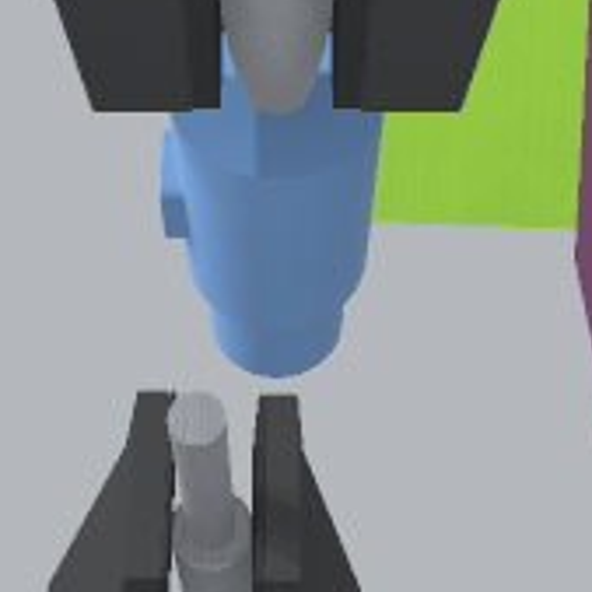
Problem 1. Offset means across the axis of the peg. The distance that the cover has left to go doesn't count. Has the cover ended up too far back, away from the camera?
Yes
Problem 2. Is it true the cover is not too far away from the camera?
No
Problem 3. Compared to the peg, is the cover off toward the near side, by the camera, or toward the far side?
Toward the far side, 9.0 mm.
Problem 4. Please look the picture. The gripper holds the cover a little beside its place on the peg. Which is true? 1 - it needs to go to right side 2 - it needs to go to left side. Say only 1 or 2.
2
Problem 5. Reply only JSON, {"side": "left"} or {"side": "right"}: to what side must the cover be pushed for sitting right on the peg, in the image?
{"side": "left"}
